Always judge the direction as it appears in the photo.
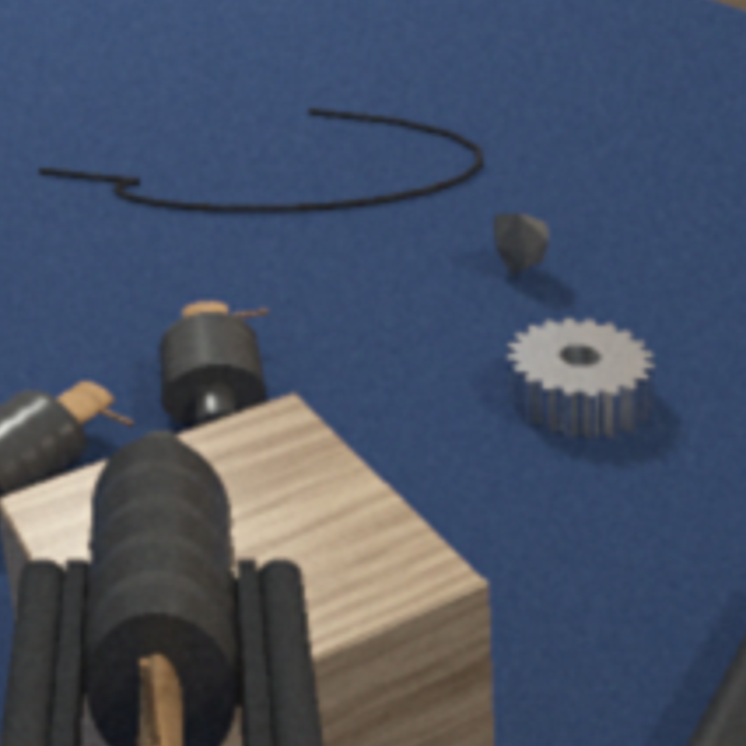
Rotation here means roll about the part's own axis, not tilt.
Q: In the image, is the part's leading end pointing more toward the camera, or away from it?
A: away
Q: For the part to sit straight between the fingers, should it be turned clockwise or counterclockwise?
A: clockwise
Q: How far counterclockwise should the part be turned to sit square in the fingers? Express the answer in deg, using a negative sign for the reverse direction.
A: -5.6
